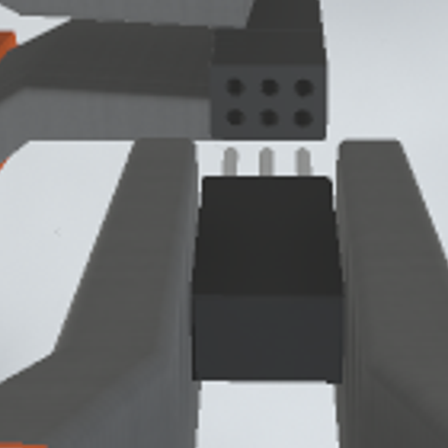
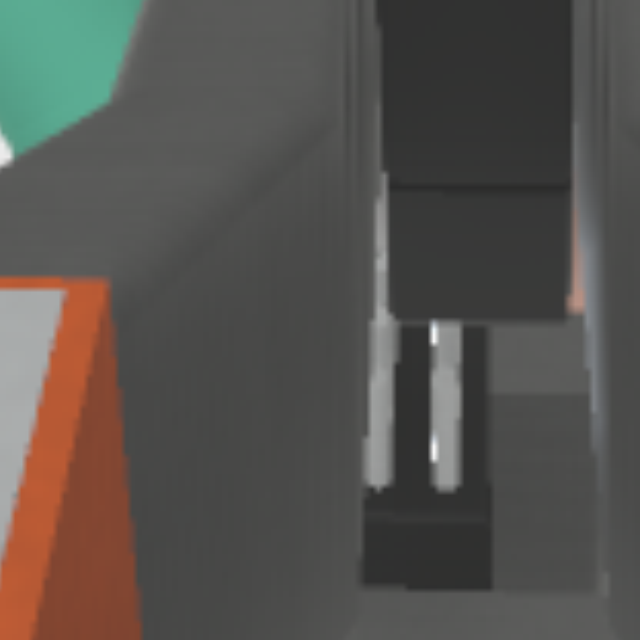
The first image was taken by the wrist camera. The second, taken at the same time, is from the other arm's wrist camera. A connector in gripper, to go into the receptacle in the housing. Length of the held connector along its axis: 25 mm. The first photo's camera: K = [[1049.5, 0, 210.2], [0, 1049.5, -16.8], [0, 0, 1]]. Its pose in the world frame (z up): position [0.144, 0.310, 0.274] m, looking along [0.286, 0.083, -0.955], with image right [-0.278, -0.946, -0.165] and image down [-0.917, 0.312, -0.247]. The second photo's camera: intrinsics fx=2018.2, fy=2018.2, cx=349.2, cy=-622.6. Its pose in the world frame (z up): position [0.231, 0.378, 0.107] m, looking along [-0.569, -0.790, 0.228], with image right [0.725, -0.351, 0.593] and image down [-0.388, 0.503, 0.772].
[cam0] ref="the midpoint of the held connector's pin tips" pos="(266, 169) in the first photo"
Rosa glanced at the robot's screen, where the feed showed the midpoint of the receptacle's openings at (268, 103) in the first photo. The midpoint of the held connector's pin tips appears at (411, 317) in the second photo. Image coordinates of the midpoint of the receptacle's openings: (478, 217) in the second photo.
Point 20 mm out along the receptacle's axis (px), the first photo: (269, 211)
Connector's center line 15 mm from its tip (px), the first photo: (267, 261)
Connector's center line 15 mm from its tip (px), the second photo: (417, 503)
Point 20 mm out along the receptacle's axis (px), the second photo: (481, 476)
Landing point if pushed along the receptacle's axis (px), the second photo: (407, 219)
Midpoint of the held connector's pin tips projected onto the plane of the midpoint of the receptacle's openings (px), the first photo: (266, 133)

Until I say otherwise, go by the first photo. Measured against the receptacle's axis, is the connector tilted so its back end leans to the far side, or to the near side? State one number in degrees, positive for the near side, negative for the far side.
0

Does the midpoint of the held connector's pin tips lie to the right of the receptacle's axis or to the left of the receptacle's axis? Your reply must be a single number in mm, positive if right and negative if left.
0

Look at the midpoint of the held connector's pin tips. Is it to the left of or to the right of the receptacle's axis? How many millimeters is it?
0 mm

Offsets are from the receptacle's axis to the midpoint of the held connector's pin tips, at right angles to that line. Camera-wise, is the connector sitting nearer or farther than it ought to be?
farther
